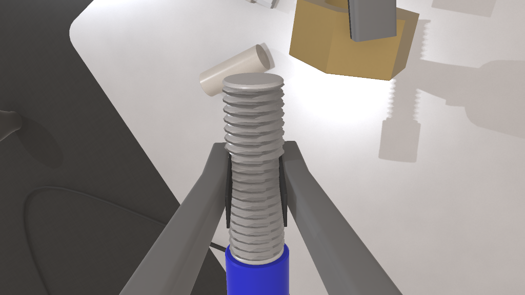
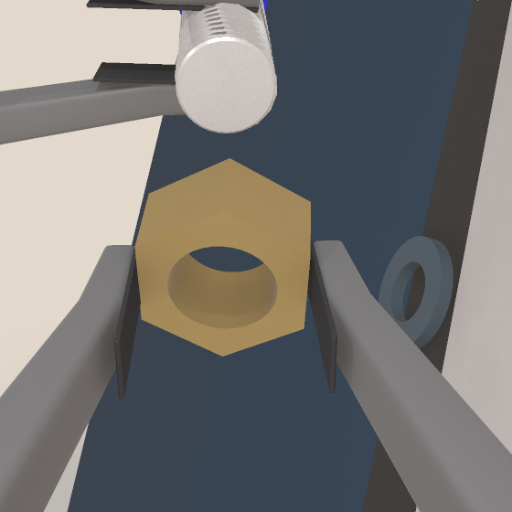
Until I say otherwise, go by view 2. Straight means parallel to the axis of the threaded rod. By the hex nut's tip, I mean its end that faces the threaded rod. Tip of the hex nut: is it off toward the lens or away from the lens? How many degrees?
Toward the lens, 8°

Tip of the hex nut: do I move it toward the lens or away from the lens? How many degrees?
Away from the lens, 8°

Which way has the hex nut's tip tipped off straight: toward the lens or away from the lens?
Toward the lens, by 8°.

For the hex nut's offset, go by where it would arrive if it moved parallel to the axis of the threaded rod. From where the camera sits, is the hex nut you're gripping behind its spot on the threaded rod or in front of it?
Behind

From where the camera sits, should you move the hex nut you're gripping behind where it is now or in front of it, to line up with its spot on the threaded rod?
In front

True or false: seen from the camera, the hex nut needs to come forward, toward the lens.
True

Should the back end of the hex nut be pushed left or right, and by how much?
Right, 6°

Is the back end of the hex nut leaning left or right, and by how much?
Left, 6°
